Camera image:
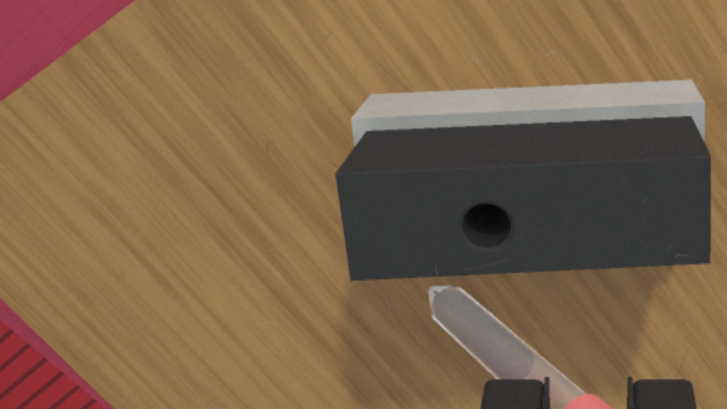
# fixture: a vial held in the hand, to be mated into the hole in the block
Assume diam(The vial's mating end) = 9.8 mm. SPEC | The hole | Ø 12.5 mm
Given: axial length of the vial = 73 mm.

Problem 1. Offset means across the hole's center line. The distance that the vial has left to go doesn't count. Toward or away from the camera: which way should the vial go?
Toward the camera

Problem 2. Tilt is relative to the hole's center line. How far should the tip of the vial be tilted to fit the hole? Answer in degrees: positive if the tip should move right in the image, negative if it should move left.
+33°
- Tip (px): [432, 290]
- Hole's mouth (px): [486, 227]
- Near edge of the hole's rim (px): [492, 205]
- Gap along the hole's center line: 11.0 mm
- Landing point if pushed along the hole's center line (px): [439, 270]
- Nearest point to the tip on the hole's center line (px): [482, 245]
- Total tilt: 35°
